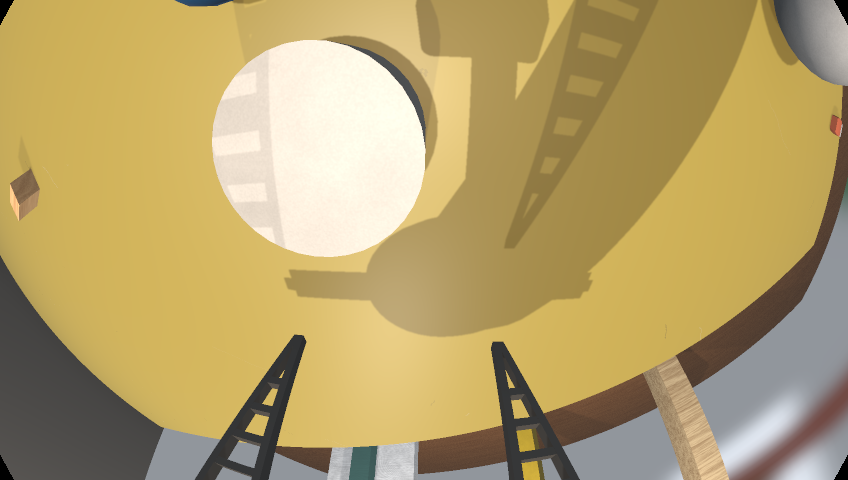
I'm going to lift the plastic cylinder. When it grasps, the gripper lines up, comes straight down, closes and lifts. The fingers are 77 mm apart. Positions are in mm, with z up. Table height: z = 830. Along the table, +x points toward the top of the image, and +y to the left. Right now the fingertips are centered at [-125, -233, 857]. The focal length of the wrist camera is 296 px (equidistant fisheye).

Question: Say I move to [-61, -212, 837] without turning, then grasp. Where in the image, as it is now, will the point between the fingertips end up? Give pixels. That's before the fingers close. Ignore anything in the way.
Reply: [327, 171]

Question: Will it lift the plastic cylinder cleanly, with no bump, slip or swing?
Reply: Yes.

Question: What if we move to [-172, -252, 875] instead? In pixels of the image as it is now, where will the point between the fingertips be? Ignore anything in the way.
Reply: [439, 426]
